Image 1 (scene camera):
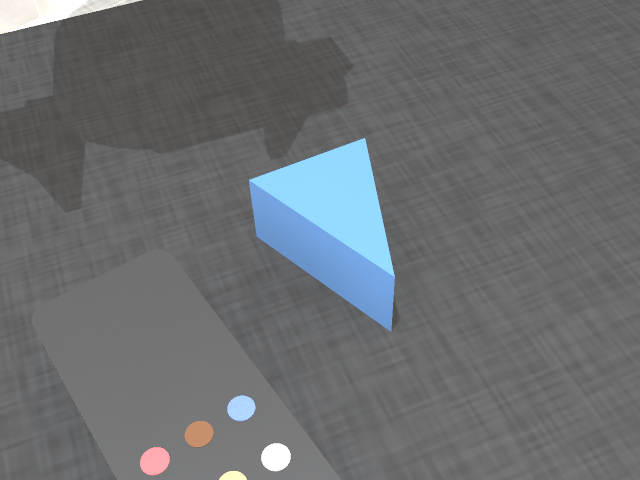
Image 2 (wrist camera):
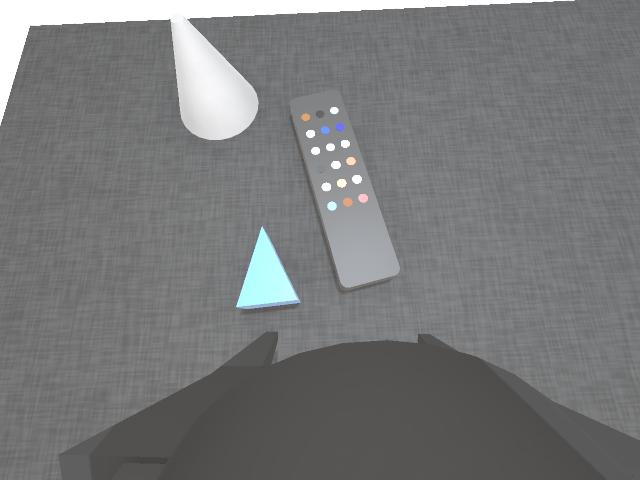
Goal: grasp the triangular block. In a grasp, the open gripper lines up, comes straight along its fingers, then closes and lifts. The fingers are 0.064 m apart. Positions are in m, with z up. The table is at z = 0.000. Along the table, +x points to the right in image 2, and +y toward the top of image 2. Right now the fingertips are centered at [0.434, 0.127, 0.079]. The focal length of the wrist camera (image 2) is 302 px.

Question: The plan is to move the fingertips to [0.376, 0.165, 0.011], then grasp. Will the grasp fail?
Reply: No.

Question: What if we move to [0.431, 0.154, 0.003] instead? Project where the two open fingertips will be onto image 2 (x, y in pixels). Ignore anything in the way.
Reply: [290, 292] and [378, 293]

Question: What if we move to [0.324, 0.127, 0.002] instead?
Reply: [139, 332] and [228, 333]
